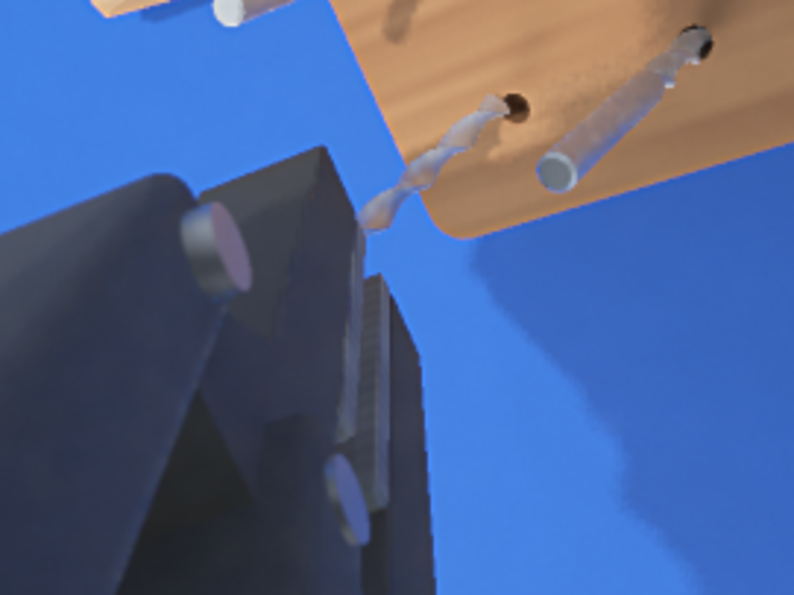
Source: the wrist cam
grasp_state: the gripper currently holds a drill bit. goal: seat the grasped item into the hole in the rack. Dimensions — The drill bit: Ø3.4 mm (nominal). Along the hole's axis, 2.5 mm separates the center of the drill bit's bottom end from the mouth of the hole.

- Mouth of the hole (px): (514, 108)
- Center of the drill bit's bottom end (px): (498, 103)
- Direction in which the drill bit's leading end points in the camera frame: [0.56, -0.42, 0.71]
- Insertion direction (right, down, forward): [0.49, -0.27, 0.83]
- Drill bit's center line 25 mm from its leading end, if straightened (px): (395, 178)
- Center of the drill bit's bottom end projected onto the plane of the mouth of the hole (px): (506, 97)

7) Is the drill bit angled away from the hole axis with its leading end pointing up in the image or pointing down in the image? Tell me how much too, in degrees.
Up, 10.5 deg

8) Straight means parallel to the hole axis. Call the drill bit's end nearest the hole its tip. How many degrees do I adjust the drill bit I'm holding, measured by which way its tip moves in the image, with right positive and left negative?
-5.0°

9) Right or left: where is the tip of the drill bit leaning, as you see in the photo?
right

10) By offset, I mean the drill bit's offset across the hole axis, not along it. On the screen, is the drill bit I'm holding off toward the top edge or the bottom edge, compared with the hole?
top

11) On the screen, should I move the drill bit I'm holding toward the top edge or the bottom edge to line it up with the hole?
bottom

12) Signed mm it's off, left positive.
1.1 mm

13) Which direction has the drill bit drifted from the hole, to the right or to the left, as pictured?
It has drifted to the left.
